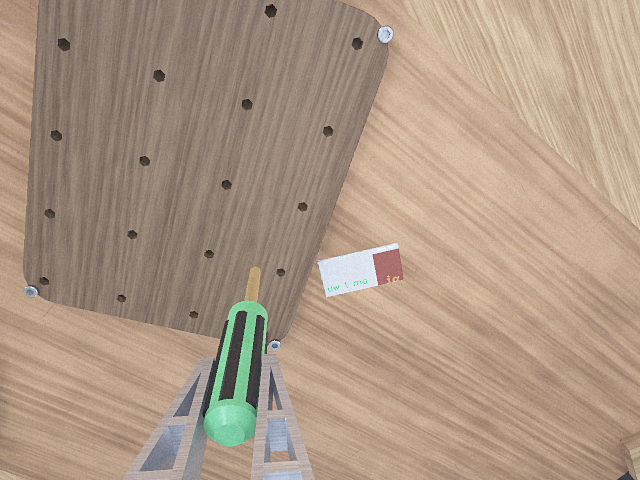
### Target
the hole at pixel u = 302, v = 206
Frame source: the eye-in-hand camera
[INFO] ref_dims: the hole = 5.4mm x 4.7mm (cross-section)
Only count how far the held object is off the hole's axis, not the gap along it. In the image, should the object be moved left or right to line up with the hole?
Right
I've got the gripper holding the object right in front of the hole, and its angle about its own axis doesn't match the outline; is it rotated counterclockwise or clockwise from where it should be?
It's rotated 19.8° counterclockwise from where it should be.
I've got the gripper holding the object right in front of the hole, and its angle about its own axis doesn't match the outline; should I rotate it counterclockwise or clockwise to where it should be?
Rotate it 19.8° clockwise.
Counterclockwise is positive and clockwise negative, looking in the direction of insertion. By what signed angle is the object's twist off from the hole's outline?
+19.8°
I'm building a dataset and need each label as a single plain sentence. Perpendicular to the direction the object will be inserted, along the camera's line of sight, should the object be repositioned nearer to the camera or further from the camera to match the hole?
It should be repositioned nearer to the camera.
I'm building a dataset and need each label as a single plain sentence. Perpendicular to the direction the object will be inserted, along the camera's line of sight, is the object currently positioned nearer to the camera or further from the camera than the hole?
It is positioned further from the camera.
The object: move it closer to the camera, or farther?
Closer
